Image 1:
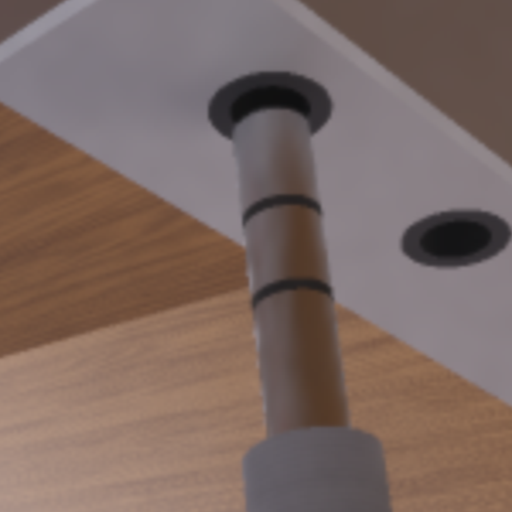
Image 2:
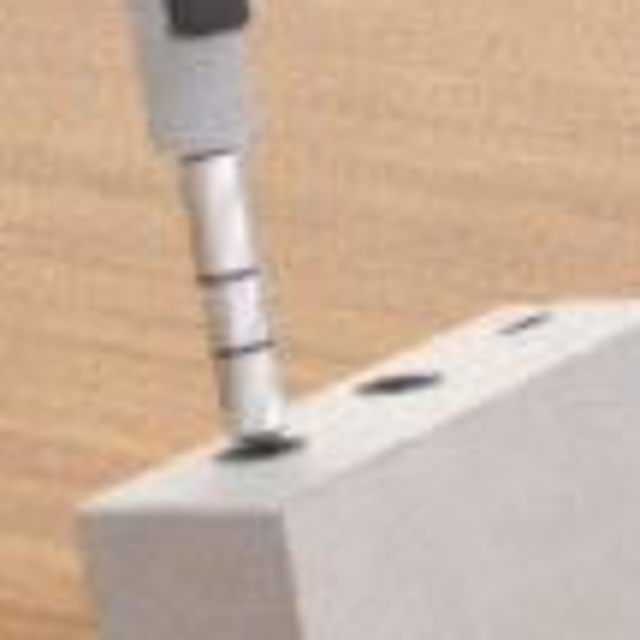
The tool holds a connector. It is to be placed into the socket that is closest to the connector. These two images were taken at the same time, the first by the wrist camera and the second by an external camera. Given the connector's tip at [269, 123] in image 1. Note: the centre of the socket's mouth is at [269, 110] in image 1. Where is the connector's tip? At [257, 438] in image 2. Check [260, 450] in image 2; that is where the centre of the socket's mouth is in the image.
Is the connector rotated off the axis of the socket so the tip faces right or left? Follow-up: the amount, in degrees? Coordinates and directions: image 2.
Right, 1 degree
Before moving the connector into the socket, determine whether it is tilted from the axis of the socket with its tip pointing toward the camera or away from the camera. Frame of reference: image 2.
Toward
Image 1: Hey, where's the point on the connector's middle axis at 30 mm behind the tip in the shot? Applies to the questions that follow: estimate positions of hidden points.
[312, 456]
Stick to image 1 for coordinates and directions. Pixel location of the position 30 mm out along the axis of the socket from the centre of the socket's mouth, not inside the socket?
[280, 443]
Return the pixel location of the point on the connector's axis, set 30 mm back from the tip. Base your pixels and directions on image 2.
[204, 149]
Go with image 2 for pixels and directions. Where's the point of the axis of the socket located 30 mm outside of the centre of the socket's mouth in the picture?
[213, 162]
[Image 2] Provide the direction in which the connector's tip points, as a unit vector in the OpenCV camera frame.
[0.19, 0.98, 0.10]
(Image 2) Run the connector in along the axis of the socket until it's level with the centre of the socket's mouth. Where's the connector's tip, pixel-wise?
[259, 450]
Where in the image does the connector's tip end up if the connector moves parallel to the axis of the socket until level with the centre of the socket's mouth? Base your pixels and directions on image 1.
[269, 110]
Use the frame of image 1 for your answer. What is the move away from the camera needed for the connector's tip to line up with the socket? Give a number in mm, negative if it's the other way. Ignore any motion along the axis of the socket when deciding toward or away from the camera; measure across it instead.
0.0
